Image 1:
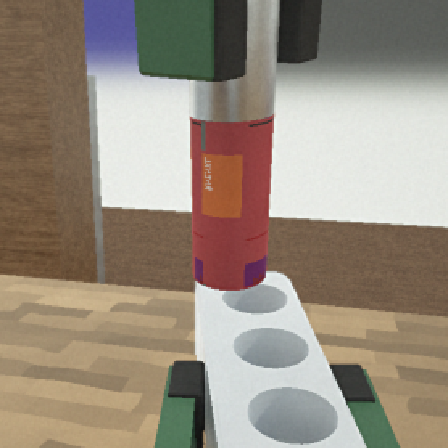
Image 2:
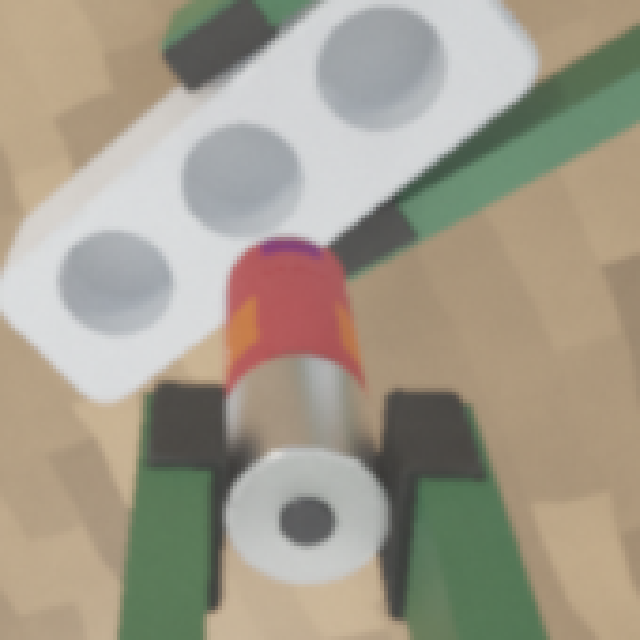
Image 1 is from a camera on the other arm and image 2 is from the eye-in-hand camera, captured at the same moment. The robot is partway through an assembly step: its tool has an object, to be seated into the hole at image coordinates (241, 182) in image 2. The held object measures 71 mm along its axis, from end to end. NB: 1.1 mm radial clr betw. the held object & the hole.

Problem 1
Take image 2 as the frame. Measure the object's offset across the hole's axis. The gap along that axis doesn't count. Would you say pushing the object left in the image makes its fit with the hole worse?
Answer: No
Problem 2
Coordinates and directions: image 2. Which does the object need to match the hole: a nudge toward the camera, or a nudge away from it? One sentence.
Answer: It needs a nudge toward the camera.
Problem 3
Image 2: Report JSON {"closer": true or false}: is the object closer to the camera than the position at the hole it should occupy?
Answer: {"closer": false}
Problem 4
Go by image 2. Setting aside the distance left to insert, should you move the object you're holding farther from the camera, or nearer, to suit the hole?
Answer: Nearer
